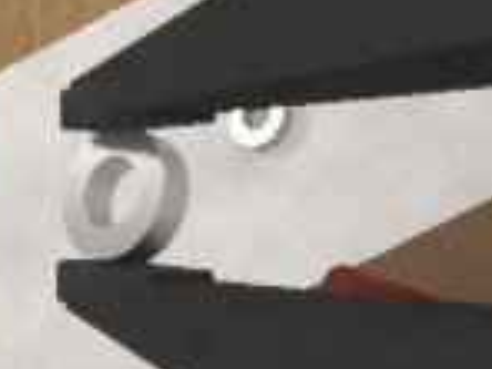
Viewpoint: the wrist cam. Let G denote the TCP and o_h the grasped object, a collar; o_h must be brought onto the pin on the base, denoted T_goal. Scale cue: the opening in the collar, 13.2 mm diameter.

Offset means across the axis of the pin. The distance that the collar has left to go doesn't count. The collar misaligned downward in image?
No

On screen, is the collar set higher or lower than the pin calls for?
higher
